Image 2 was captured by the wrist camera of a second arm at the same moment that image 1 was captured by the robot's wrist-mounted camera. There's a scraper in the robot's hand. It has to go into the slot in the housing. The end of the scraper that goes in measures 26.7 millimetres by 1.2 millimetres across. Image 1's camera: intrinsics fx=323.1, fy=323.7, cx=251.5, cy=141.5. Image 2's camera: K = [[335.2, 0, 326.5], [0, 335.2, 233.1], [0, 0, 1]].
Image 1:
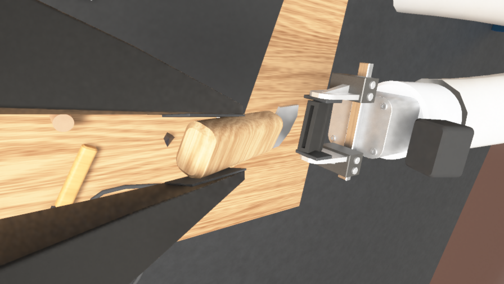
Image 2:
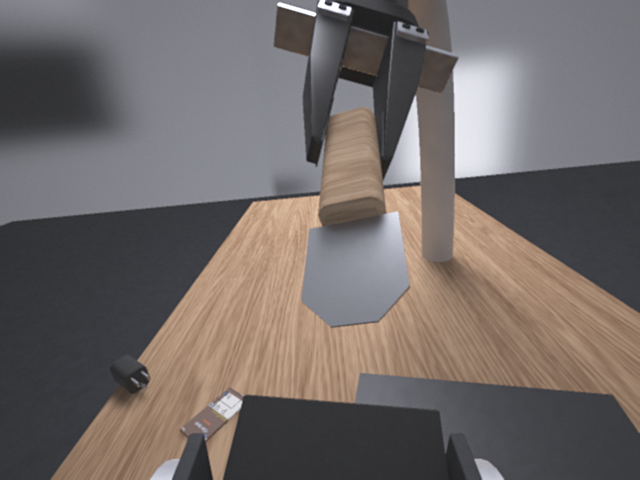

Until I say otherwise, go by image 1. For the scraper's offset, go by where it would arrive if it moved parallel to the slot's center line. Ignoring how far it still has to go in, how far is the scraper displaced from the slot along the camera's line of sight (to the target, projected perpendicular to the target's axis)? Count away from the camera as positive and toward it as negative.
+2.4 mm

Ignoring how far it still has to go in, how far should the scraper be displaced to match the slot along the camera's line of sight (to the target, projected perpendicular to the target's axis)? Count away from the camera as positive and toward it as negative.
-2.4 mm

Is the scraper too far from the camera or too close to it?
Too far from the camera, by 2.4 mm.

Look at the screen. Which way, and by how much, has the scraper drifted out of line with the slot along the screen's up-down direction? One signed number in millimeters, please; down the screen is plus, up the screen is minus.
-3.3 mm

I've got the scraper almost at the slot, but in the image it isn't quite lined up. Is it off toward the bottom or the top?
top

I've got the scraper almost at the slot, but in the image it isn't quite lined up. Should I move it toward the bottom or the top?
bottom

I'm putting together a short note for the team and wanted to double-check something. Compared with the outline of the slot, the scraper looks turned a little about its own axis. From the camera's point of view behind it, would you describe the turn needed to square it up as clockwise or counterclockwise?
Counterclockwise

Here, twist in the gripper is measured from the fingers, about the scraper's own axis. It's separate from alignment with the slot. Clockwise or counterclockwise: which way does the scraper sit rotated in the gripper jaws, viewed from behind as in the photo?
Clockwise

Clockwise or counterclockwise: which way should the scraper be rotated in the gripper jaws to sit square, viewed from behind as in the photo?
Counterclockwise

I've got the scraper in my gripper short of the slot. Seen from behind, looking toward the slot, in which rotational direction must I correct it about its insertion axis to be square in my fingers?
Counter-clockwise

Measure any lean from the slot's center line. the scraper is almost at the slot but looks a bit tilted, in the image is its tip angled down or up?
its tip is angled up.

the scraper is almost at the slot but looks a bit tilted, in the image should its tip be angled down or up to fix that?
its tip should be angled down.

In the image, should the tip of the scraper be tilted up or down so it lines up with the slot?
down
